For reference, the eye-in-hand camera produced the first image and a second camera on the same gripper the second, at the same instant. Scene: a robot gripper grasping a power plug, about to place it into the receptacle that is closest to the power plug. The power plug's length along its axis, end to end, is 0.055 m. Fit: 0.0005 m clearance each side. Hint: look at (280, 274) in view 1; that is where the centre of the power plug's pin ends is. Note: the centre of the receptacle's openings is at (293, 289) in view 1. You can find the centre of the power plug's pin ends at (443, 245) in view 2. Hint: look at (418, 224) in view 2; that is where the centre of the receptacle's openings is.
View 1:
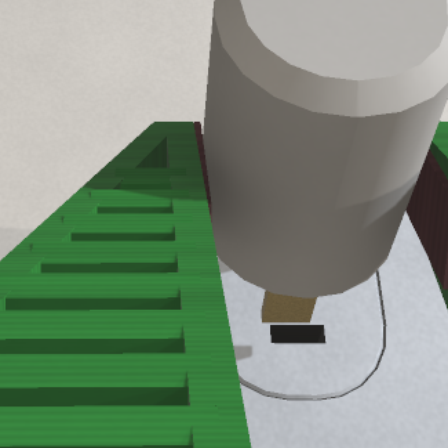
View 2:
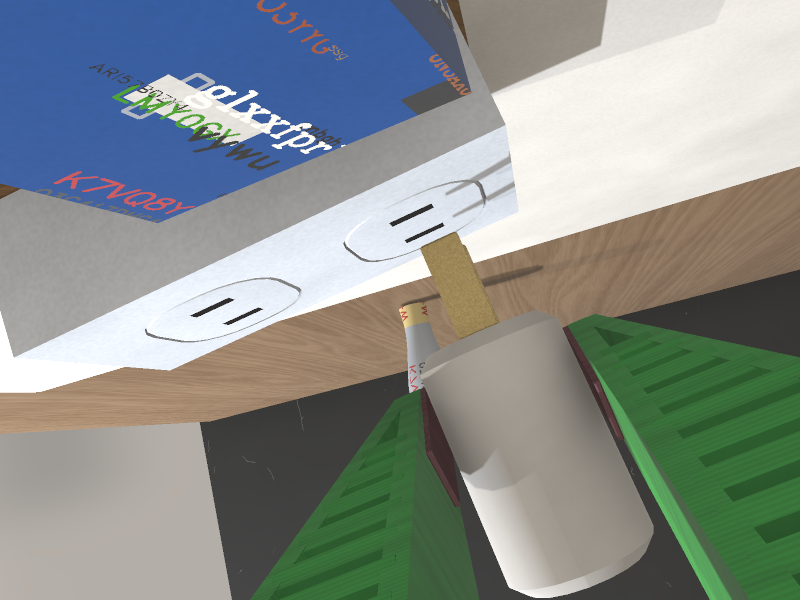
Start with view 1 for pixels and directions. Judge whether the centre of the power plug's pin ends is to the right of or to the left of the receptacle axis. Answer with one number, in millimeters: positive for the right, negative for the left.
-2.3

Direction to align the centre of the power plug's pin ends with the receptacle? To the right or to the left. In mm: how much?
right, 2.3 mm

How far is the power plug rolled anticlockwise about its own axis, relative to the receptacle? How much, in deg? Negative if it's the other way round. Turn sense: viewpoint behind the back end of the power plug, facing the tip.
1

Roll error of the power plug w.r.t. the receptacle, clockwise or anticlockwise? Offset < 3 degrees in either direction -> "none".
none

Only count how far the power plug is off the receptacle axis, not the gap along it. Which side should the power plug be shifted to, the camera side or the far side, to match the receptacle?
The far side, 0.8 mm.

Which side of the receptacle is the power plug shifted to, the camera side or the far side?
The camera side, 0.8 mm.

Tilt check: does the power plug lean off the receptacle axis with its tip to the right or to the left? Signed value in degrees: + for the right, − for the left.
1

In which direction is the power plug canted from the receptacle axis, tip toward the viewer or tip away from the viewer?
toward

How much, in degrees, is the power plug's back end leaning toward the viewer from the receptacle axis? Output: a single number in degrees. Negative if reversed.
-3
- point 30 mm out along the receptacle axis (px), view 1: (324, 180)
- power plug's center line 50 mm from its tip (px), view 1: (334, 29)
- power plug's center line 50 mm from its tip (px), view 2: (571, 535)
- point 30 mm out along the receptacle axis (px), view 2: (490, 390)
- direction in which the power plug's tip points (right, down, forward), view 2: [-0.38, -0.91, 0.17]
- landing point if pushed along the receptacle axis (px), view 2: (431, 218)
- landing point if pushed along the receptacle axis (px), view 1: (276, 290)
